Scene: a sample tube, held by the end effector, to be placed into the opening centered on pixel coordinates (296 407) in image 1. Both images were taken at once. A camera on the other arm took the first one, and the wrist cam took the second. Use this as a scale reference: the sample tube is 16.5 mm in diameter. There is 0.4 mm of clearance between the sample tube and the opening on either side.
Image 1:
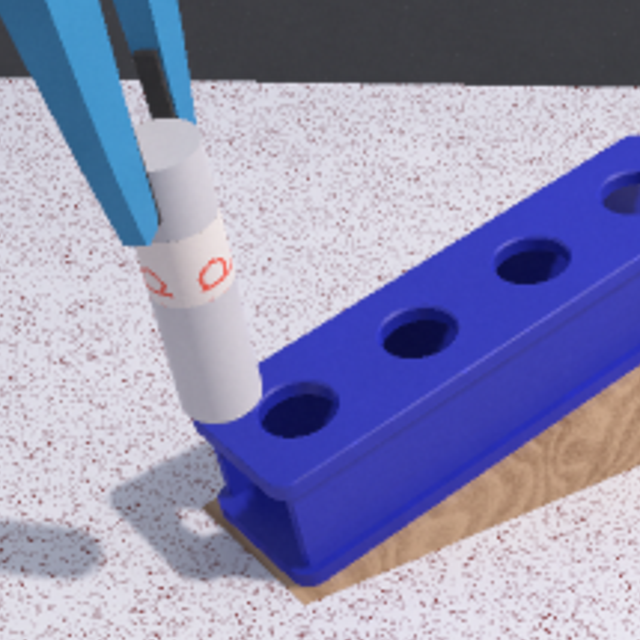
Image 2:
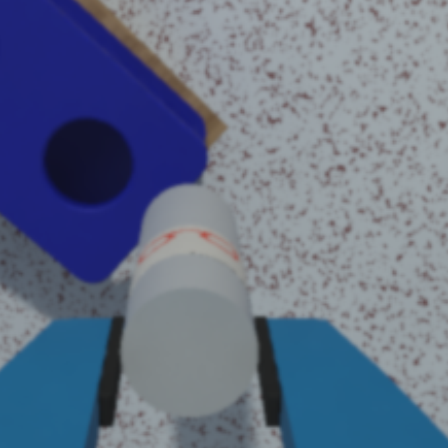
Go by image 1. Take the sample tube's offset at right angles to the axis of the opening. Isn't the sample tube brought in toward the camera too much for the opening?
Yes
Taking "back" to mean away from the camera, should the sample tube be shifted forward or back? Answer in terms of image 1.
back
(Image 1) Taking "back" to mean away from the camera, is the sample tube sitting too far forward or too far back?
too far forward
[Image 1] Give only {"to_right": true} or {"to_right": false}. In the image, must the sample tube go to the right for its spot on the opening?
{"to_right": true}
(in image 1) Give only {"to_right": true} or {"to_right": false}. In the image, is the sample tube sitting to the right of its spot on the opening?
{"to_right": false}
